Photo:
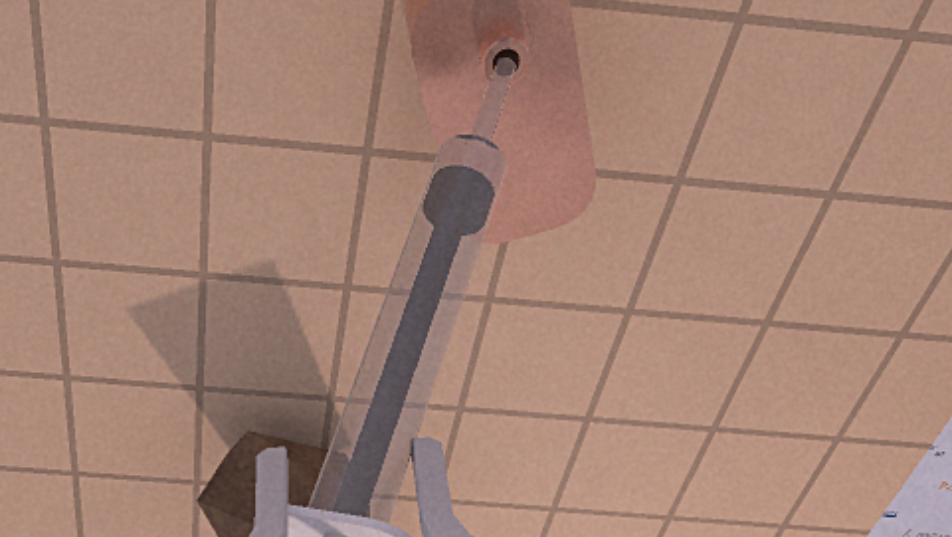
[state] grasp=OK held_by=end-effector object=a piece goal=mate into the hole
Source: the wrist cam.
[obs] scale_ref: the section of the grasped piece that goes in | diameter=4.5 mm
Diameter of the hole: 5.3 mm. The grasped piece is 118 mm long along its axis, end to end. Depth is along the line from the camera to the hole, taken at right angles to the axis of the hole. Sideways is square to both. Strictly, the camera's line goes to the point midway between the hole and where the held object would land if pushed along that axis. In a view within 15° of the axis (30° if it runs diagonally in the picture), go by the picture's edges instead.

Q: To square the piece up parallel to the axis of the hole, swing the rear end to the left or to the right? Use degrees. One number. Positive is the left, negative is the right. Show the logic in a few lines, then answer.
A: Tip at (506, 65)
50 mm back along its center line: (433, 272)
If it were straight, that would be at (547, 191)
The difference has a component of 138.7 px to the left
At about 6.14 px/mm, that's 138.7 / 6.14 = 22.6 mm
Its rear end leans asin(22.6 / 50) = 27° that way, so its tip points to the right
Answer: -27
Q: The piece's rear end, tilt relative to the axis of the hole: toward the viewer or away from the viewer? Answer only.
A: Away
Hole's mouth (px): (506, 62)
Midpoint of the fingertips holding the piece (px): (348, 449)
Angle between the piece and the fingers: 31°
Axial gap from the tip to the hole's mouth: 1.1 mm
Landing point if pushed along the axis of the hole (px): (505, 62)
